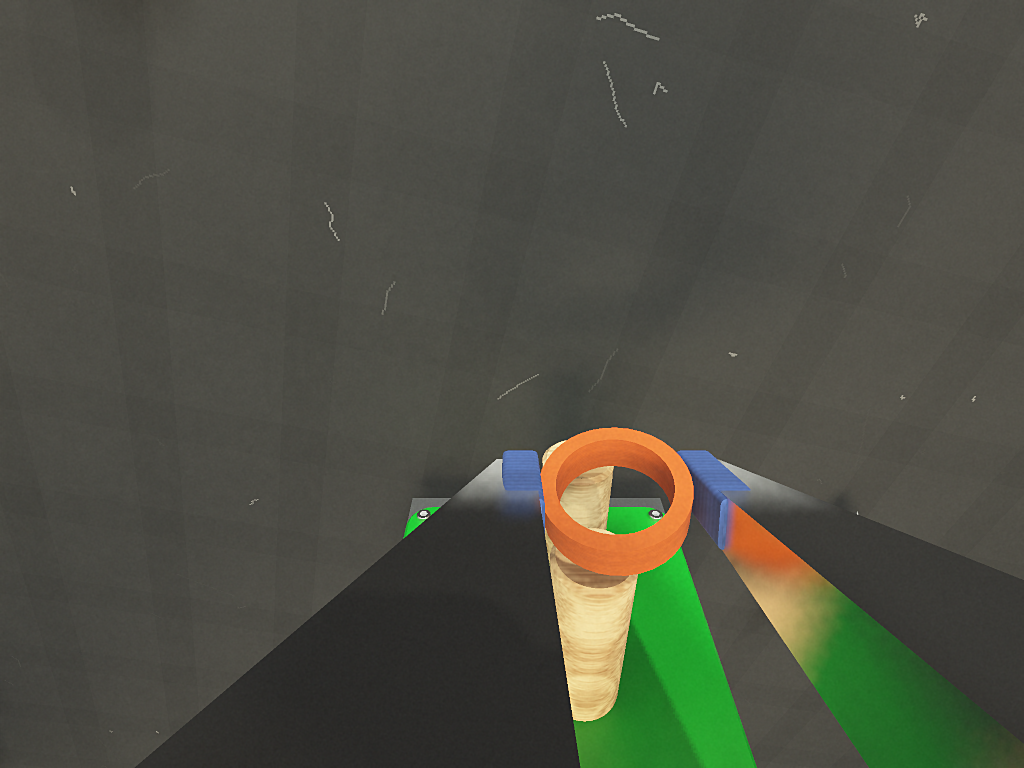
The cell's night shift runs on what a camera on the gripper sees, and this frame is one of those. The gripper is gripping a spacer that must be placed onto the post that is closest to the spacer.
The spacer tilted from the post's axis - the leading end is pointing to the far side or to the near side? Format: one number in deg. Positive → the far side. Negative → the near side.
+13
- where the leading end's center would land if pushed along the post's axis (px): x=609, y=549
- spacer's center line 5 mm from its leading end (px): x=614, y=494
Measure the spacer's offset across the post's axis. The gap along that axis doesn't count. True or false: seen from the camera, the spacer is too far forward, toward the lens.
False
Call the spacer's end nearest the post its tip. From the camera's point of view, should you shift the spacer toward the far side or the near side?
The near side
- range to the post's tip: 11.9 cm
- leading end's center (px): x=614, y=509
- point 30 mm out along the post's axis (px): x=607, y=437
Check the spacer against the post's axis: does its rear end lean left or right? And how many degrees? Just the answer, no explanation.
left, 5°
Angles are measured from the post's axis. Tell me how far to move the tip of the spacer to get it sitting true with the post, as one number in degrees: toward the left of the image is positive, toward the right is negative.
5°
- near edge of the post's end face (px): x=590, y=587
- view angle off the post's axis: 43°
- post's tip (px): x=594, y=556
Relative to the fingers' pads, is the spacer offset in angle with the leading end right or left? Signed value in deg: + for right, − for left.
+7
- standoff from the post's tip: 11.0 mm
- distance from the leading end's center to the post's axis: 3.9 mm
